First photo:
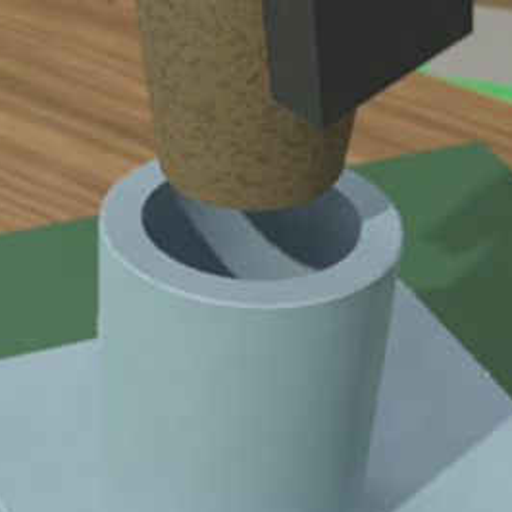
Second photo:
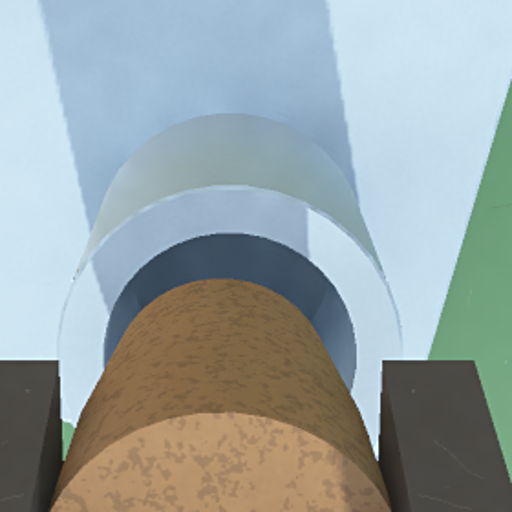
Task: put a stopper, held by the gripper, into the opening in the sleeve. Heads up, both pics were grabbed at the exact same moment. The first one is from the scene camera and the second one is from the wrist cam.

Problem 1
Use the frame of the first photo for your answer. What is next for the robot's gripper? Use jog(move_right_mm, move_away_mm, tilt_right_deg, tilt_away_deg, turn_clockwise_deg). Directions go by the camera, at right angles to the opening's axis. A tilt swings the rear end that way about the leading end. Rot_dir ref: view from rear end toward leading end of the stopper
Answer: jog(0.7, -0.7, 2, 3, 0)
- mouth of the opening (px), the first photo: (251, 219)
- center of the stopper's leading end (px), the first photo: (251, 158)
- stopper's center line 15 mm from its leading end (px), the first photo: (255, 47)
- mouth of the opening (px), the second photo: (229, 356)
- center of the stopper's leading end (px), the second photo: (220, 382)
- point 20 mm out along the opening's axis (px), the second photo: (229, 425)
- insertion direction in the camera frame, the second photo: [0.01, -0.11, 0.99]
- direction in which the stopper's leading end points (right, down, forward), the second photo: [0.00, -0.17, 0.99]
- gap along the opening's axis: 8 mm
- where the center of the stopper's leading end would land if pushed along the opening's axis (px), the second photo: (221, 356)
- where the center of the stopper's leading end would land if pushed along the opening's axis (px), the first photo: (246, 215)
